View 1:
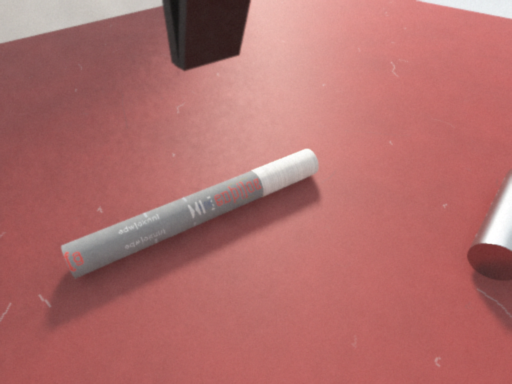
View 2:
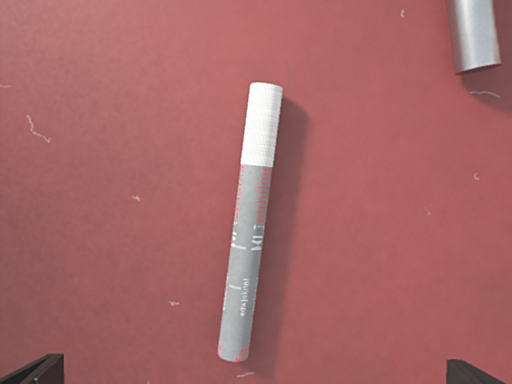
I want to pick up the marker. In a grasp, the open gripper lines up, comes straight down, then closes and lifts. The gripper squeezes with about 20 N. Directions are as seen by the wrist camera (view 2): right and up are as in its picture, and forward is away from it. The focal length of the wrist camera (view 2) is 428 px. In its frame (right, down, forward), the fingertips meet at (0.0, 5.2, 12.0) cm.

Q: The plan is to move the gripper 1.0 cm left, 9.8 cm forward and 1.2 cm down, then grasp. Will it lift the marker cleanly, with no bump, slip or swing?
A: No

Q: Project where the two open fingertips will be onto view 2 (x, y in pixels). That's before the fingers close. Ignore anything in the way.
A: (129, 315) and (339, 318)

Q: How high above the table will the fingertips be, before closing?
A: 1.4 cm

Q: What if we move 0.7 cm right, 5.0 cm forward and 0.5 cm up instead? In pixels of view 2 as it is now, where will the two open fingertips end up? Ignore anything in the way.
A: (138, 309) and (407, 313)
